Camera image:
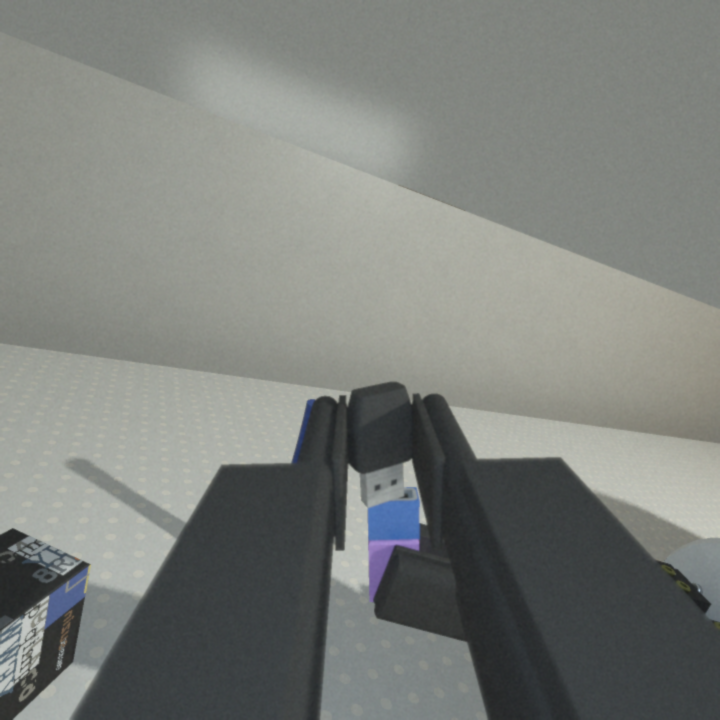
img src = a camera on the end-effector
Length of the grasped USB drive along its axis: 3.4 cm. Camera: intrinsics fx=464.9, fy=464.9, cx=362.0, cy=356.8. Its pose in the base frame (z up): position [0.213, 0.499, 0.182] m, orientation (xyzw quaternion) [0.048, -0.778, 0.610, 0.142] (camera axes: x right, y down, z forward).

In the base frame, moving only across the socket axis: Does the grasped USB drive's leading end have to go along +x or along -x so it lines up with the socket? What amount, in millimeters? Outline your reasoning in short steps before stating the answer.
Move right ≈ 3.0 mm, along [-0.94, 0.15, 0.30]
Move farther from the camera ≈ 6.7 mm, along [-0.14, -0.99, 0.04]
x: 3.0 × -0.94 + 6.7 × -0.14 = -3.8 mm
So: 3.8 mm -x

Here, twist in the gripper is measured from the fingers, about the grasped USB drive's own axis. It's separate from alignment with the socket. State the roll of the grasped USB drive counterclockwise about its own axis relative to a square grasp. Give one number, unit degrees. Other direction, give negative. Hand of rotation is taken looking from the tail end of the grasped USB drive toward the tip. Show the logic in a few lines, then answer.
Across its tip, its midline runs from [364, 504] to [400, 492]
Square in the fingers, that would run from [361, 499] to [403, 497]
So it's rolled about 26° counterclockwise
So: 26

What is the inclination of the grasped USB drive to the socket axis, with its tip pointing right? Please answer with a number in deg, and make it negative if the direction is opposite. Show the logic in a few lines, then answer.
Tip at [382, 498]
30 mm back along its center line: [379, 401]
If it were straight, that would be at [381, 400]
The difference has a component of 2.7 px left
At about 3.69 px/mm, that's 2.7 / 3.69 = 0.7 mm
Its tail end leans asin(0.7 / 30) = 1° that way, so its tip points right
So: 1

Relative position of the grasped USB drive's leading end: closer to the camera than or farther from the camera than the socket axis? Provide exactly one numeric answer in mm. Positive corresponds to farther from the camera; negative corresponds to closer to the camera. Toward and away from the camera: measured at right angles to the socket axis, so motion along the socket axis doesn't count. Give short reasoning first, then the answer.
Tip at [382, 498], socket at [392, 494]
Gap along the axis ≈ 2.7 mm
Pushed straight in, it lands at [382, 506]
Its miss has a component of 12.5 px closer to the camera
Scale that way ≈ 1.86 px/mm
Offset = 12.5 / 1.86 = 6.7 mm
So: -6.7

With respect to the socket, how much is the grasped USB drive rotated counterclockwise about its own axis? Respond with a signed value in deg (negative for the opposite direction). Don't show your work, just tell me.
26

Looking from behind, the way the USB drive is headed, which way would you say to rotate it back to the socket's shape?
Clockwise.

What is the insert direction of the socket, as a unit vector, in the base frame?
[-0.30, 0.00, -0.95]

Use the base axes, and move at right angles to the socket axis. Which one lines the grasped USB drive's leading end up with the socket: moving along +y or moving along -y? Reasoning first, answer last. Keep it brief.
Move right ≈ 3.0 mm, along [-0.94, 0.15, 0.30]
Move farther from the camera ≈ 6.7 mm, along [-0.14, -0.99, 0.04]
y: 3.0 × 0.15 + 6.7 × -0.99 = -6.2 mm
So: -y

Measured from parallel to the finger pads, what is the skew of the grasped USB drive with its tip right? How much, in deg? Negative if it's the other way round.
1

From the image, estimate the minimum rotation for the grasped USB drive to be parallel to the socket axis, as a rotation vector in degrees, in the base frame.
[1, -2, 0]

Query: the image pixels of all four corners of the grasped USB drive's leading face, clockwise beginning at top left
[360, 500], [396, 489], [404, 496], [367, 508]

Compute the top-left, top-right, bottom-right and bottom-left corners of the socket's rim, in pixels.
[372, 490], [412, 489], [414, 498], [372, 499]

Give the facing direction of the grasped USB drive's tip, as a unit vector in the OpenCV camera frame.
[0.04, 0.96, 0.28]
